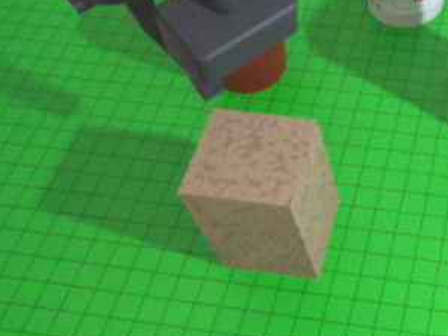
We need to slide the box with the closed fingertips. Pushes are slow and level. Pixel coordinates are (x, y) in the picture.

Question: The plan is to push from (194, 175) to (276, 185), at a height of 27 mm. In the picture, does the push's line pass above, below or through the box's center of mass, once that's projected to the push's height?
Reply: Above it

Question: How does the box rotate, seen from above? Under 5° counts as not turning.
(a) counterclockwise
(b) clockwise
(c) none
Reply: b
